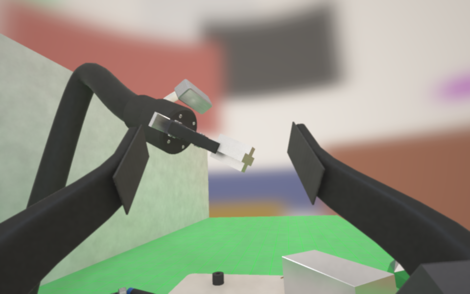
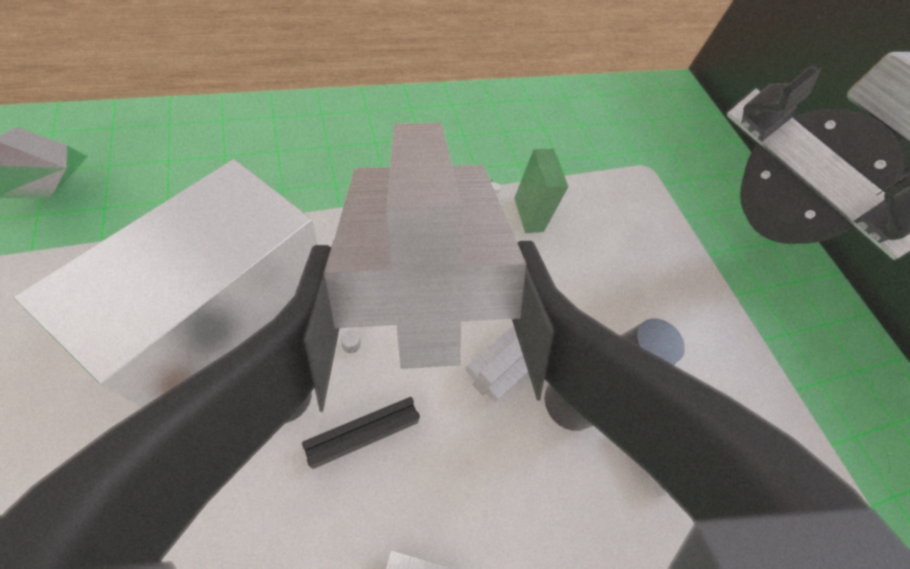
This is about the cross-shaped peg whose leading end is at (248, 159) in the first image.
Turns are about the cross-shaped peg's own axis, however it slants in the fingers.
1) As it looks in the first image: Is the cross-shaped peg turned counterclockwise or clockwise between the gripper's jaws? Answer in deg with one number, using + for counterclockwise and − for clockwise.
-1

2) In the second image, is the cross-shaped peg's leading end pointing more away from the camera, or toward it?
away

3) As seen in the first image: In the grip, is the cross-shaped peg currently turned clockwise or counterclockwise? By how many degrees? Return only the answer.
clockwise, 1°
